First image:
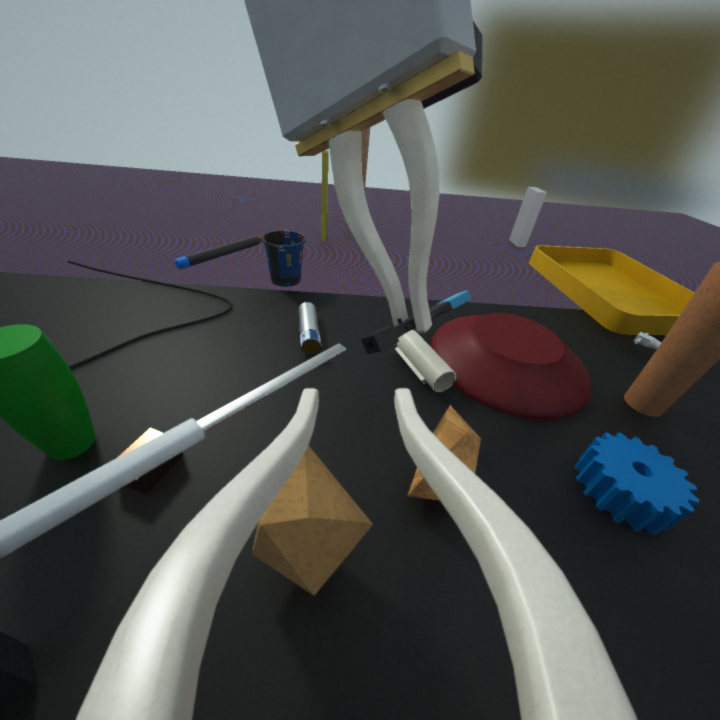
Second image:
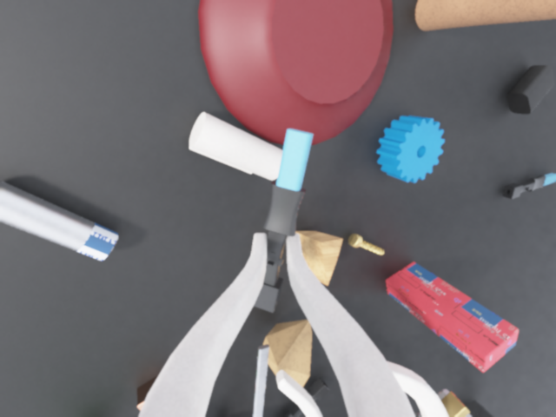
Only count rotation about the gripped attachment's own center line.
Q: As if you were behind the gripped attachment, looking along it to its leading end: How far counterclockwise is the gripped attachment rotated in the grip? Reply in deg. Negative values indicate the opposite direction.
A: -15
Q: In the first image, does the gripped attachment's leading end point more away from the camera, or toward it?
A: toward
